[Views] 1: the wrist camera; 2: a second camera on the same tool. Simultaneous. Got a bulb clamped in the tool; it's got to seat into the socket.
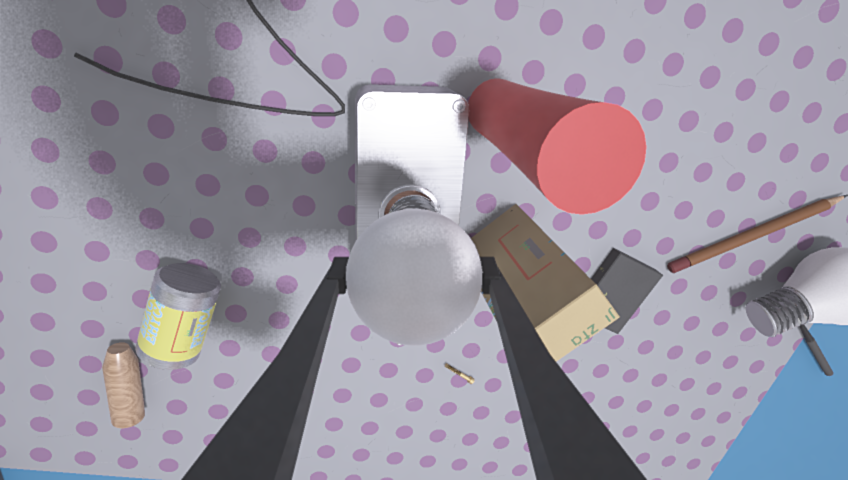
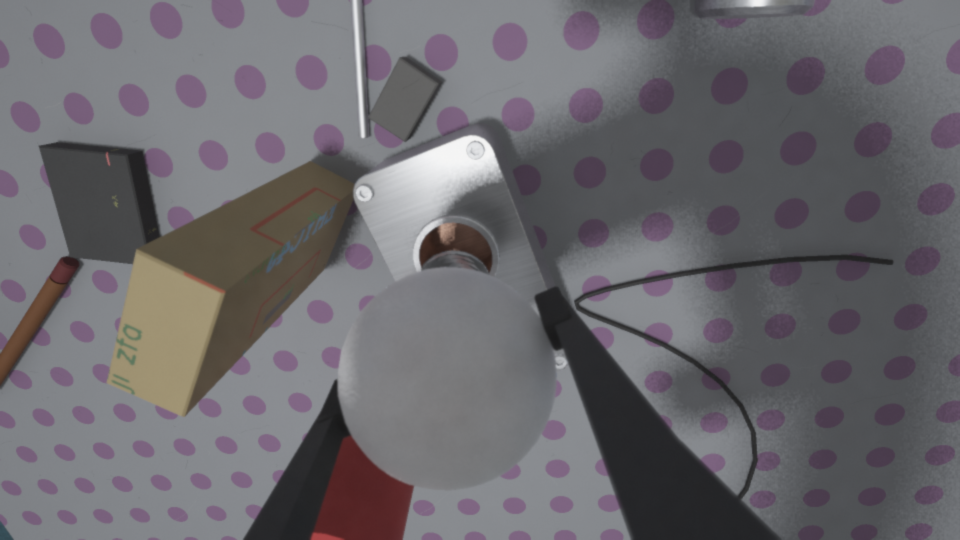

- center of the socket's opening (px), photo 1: [410, 215]
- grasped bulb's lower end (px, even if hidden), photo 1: [414, 219]
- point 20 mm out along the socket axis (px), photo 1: [416, 231]
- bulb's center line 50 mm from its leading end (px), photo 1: [414, 267]
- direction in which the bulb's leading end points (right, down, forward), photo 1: [0.00, -0.41, 0.91]
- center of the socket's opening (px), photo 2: [455, 258]
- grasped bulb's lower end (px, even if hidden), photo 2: [454, 284]
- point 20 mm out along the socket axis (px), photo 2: [446, 281]
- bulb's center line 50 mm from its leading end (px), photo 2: [449, 359]
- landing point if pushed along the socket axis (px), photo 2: [460, 267]
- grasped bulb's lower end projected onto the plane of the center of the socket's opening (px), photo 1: [409, 208]
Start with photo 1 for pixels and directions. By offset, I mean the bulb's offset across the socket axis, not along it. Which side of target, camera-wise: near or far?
Near.
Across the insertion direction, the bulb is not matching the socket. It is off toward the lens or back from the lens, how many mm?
Toward the lens, 3.9 mm.
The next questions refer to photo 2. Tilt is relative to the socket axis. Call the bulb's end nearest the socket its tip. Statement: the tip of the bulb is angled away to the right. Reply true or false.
false
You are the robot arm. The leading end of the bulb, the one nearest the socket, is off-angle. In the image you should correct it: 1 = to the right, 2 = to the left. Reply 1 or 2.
1
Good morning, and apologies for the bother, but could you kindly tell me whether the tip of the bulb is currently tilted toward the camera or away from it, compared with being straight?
Away
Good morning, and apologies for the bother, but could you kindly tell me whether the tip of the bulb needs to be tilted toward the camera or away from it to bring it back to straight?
Toward
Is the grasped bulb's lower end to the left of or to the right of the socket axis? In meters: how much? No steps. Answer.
right, 0.0029 m
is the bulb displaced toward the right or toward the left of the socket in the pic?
toward the right
